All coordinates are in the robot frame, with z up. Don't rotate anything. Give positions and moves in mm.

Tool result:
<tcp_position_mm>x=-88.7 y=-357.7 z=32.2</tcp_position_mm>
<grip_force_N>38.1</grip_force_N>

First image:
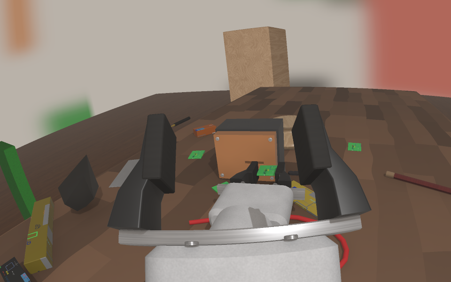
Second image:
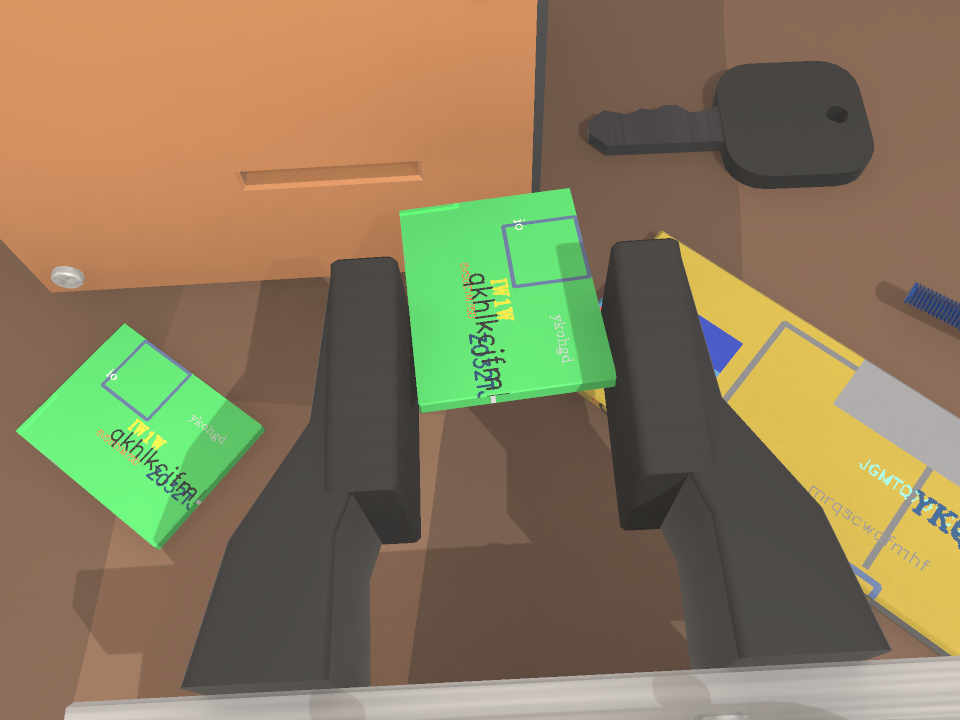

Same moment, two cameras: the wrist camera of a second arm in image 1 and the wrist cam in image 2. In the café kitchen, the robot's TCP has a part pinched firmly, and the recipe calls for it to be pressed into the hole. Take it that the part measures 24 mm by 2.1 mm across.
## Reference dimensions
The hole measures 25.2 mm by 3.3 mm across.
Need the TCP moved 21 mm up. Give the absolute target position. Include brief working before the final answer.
Now at x=-88.7 y=-357.7 z=32.2
Move by x=0.0 y=0.0 z=21.0
x: -88.7 + 0.0 = -88.7
y: -357.7 + 0.0 = -357.7
z: 32.2 + 21.0 = 53.2
=> x=-88.7 y=-357.7 z=53.2
